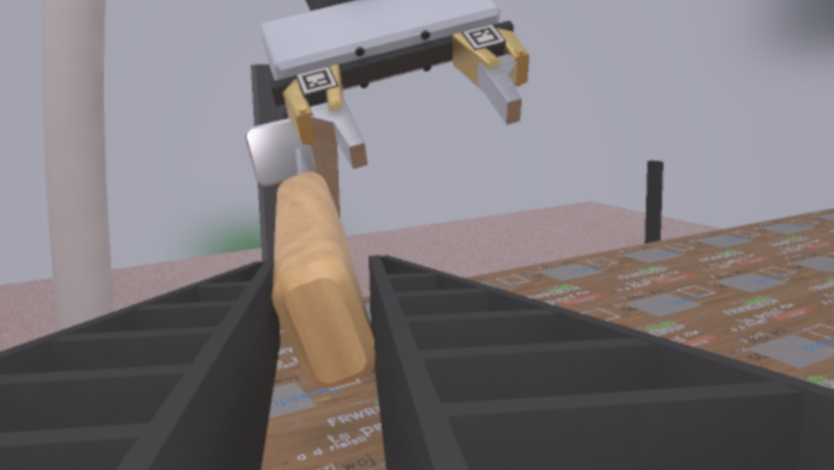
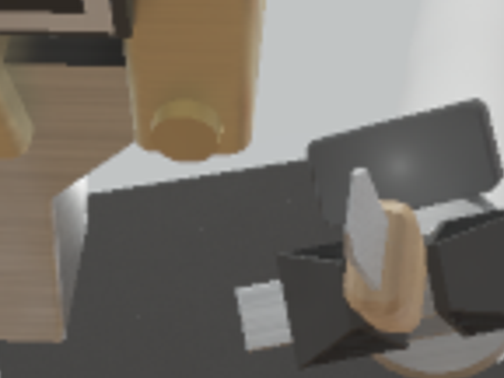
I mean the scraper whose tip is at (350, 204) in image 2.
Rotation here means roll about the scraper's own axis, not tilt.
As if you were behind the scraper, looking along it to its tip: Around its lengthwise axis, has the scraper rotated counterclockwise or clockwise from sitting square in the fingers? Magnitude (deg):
18° counterclockwise
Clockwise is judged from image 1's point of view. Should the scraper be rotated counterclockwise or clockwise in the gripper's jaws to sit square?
clockwise
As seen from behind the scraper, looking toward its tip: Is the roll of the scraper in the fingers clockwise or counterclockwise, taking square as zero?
counterclockwise
